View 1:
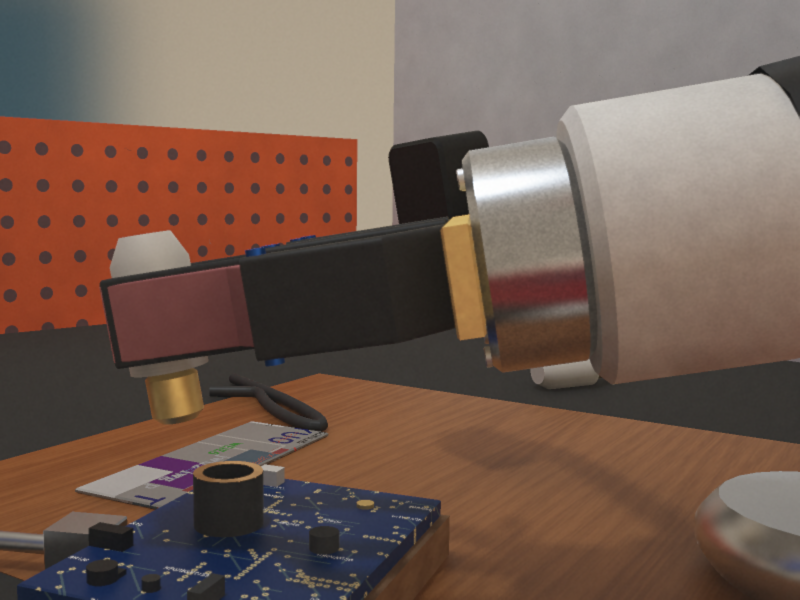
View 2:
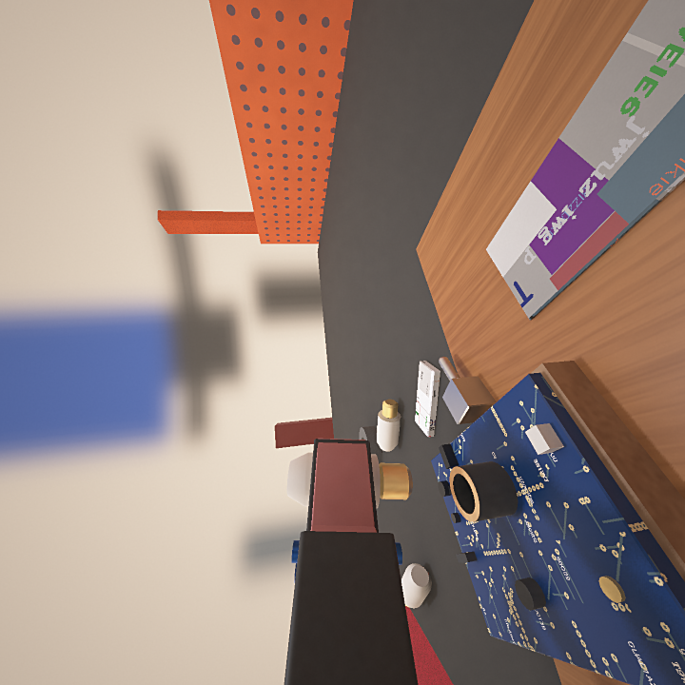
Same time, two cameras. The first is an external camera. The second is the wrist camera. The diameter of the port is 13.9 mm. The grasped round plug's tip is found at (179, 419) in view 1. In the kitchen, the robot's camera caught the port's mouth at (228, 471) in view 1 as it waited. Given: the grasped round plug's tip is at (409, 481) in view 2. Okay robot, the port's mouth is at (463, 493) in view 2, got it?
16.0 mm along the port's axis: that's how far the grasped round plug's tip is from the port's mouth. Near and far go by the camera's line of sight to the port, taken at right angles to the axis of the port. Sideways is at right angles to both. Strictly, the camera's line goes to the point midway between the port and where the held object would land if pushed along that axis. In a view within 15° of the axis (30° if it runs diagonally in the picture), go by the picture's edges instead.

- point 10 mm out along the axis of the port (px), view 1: (228, 435)
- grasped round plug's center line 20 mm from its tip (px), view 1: (165, 345)
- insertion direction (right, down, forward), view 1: [-0.01, 0.99, 0.12]
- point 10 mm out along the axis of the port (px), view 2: (439, 497)
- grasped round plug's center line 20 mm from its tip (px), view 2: (361, 480)
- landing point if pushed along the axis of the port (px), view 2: (444, 476)
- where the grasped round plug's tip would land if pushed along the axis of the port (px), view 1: (180, 478)
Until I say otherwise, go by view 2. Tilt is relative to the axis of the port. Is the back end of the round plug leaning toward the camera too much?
No
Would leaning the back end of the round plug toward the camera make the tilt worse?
No
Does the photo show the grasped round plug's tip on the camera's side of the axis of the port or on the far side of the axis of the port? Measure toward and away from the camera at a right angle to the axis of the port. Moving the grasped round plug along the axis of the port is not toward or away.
far side
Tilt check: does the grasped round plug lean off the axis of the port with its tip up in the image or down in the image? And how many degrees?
9.2° down
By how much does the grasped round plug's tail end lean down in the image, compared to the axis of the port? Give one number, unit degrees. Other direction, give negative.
-9.2
